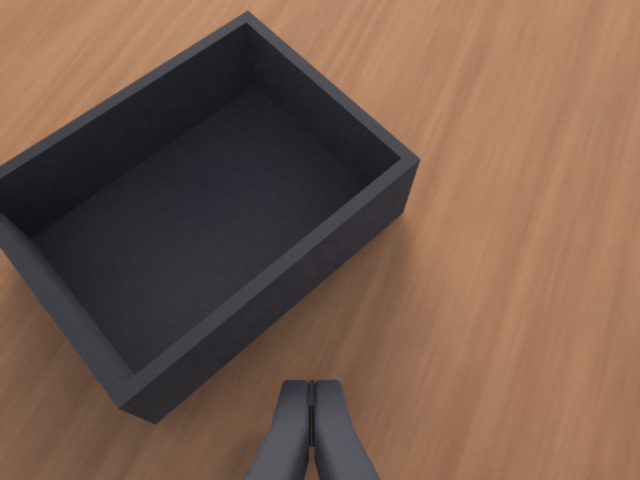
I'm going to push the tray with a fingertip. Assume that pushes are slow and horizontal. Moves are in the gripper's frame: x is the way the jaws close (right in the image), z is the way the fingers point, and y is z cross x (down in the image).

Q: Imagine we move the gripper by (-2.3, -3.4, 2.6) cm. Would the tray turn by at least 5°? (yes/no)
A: no

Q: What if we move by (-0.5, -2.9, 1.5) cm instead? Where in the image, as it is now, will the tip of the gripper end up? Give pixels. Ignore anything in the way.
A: (293, 291)
